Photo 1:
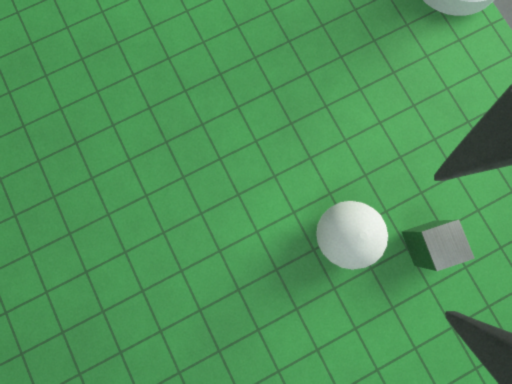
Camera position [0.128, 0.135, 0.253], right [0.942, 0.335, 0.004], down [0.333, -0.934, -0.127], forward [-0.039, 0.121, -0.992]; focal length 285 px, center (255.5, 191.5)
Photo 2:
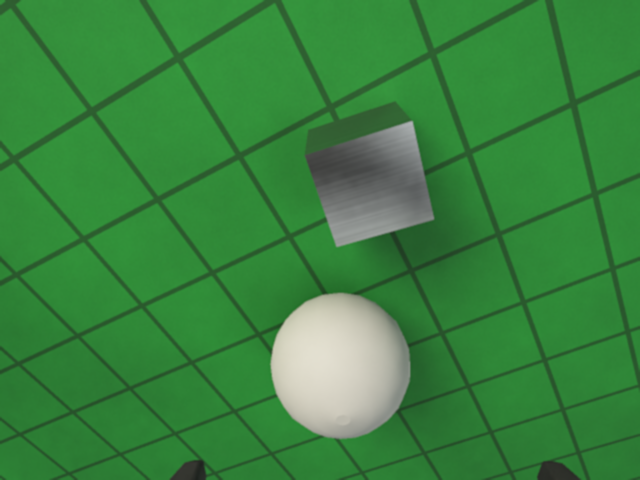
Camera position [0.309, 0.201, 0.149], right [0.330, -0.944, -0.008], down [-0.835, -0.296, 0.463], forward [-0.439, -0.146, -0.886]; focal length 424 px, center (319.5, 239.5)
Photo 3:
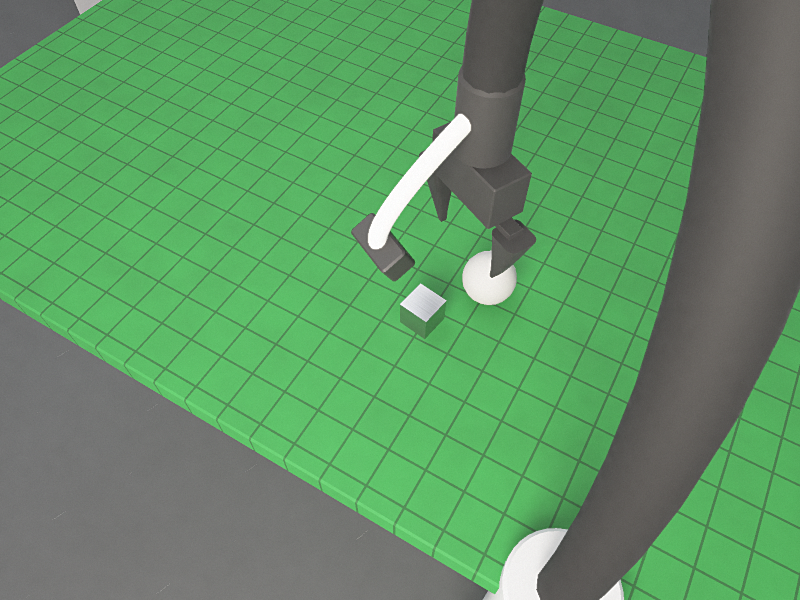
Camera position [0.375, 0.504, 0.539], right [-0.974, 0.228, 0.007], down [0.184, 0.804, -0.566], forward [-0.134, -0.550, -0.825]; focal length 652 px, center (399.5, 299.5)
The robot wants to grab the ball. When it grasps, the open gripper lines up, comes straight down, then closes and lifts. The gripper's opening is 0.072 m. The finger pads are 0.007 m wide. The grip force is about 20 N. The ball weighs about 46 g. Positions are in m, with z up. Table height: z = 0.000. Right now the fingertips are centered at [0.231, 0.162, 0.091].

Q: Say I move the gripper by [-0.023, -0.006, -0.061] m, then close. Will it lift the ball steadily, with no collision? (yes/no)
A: yes

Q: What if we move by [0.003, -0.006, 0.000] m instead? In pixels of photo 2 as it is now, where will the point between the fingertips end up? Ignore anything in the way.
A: [403, 466]

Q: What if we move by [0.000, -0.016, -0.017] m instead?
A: [422, 419]
